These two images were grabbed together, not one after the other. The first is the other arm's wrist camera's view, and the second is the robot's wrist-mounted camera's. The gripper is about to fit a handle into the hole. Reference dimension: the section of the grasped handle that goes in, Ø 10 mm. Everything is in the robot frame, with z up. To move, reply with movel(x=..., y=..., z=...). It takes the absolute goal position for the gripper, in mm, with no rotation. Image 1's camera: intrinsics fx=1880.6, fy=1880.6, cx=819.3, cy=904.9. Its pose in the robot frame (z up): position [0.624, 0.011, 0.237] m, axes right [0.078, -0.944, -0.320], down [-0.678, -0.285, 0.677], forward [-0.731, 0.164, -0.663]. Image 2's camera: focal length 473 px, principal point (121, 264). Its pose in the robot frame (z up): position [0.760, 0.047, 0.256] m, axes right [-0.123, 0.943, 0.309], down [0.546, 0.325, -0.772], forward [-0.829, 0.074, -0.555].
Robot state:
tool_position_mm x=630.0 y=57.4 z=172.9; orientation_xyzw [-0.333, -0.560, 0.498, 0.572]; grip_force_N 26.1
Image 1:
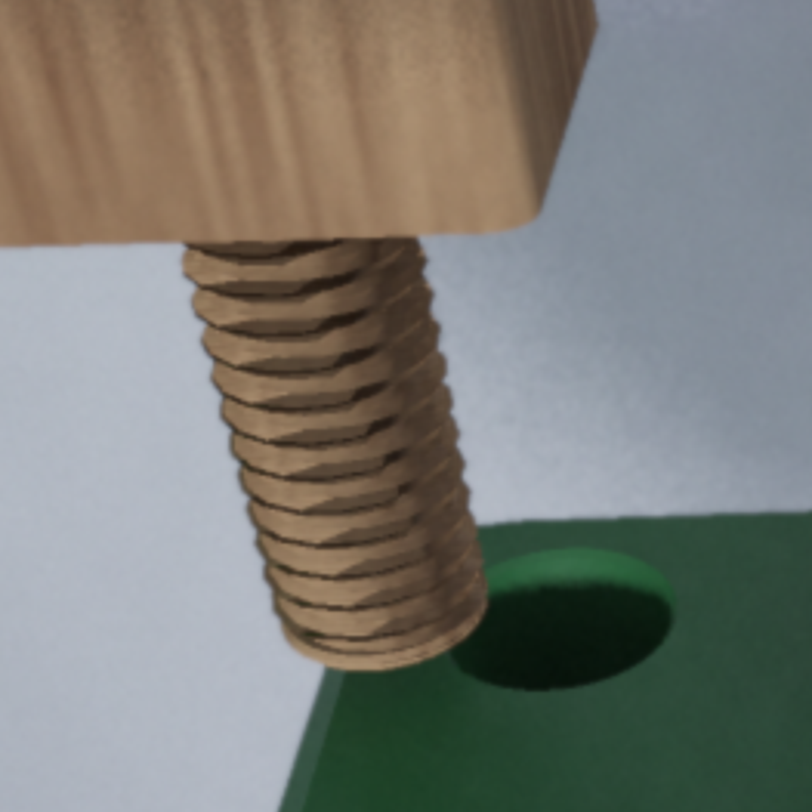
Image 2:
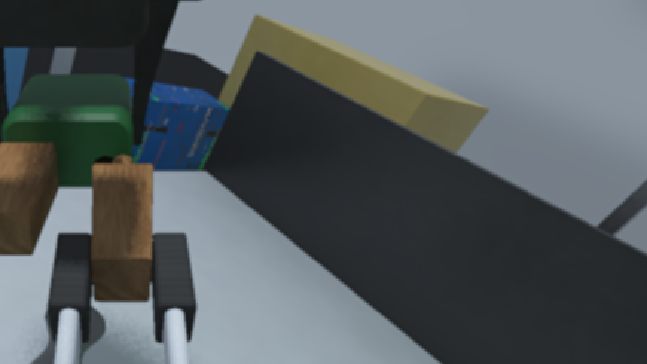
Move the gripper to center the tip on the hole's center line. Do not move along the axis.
movel(x=630.8, y=50.9, z=168.3)
